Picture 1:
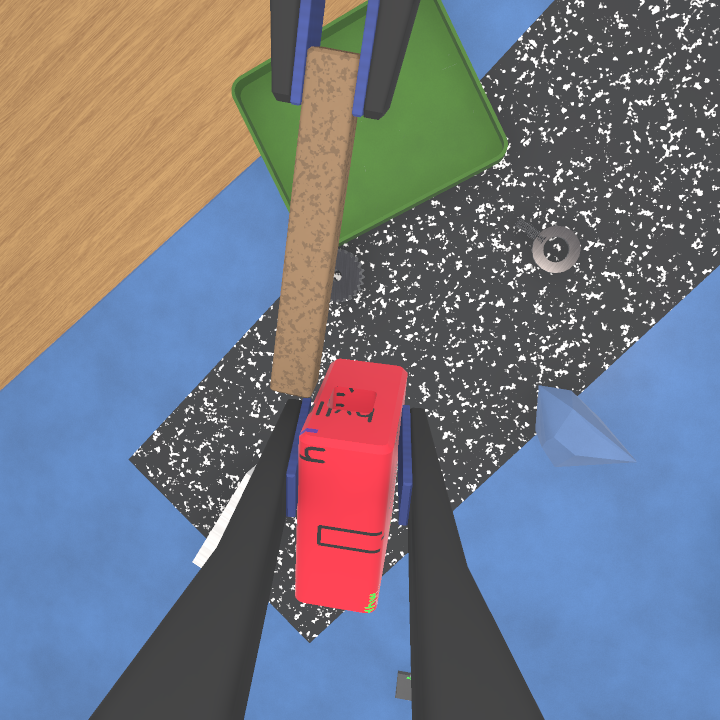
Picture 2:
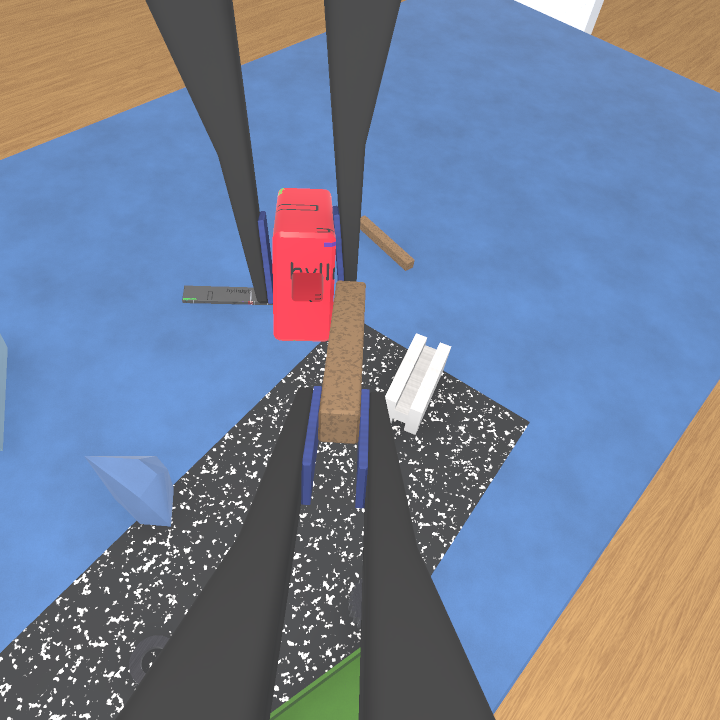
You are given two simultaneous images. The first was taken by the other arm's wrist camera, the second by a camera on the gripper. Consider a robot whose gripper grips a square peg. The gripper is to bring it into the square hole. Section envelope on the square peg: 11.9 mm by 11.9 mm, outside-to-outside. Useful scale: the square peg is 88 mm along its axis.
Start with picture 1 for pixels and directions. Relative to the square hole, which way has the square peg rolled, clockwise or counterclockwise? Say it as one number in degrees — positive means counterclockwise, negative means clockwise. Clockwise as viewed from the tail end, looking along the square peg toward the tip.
0
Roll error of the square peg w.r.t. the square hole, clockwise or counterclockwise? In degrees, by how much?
0°
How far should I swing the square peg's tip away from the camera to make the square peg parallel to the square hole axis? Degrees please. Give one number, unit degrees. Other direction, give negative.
-1
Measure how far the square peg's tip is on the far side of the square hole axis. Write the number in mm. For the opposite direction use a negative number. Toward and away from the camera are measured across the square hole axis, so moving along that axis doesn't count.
5.2
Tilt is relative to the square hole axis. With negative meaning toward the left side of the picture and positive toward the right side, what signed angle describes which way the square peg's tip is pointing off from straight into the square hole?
-5°
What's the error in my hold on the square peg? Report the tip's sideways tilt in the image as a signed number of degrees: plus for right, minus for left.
-5°
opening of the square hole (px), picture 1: (352, 399)
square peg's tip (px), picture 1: (294, 385)
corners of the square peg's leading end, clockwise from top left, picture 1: (281, 373), (315, 381), (307, 398), (272, 390)
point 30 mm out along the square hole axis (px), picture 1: (359, 300)
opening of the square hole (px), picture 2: (307, 287)
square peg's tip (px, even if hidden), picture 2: (350, 293)
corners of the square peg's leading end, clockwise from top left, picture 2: (338, 281), (364, 283), (362, 306), (337, 304)
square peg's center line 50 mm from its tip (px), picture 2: (344, 359)
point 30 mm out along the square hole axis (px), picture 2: (307, 323)
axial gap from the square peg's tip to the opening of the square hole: 0.7 mm
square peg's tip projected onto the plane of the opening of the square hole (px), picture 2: (350, 293)
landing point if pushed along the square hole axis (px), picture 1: (294, 387)
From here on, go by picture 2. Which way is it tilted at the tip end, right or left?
right
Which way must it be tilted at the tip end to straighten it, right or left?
left
